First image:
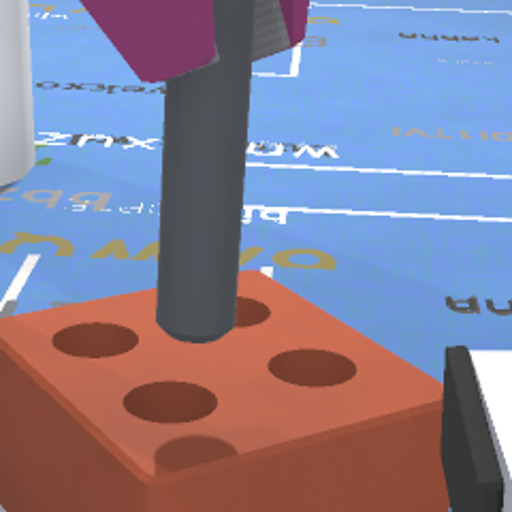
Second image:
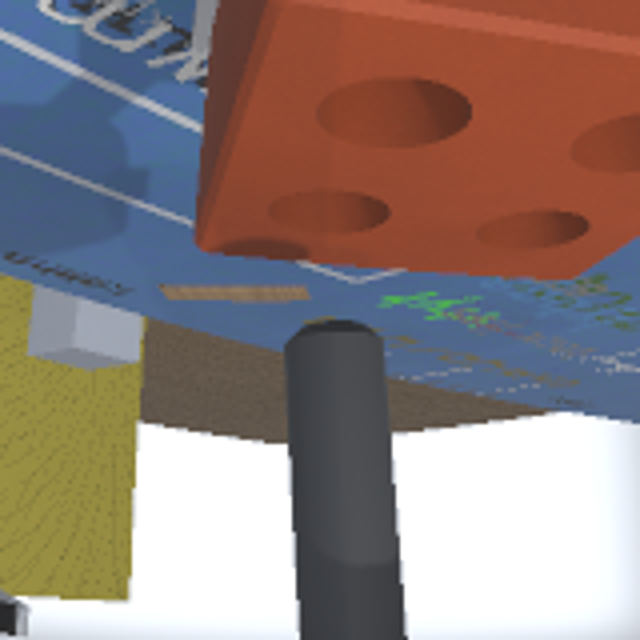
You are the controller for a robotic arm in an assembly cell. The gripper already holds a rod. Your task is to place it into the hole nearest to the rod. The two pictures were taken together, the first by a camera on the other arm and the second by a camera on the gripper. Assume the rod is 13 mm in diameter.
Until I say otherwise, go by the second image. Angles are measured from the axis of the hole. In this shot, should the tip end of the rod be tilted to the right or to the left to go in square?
It should be tilted to the right.
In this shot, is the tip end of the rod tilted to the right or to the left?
It's tilted to the left.
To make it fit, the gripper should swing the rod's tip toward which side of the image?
Right
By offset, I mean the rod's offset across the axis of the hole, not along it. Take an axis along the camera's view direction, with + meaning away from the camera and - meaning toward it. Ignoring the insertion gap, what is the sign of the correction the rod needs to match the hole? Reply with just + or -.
-
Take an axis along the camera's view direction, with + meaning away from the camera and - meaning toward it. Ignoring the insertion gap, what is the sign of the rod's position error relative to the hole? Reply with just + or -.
+
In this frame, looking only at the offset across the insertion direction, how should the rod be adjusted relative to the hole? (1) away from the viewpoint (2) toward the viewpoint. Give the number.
2
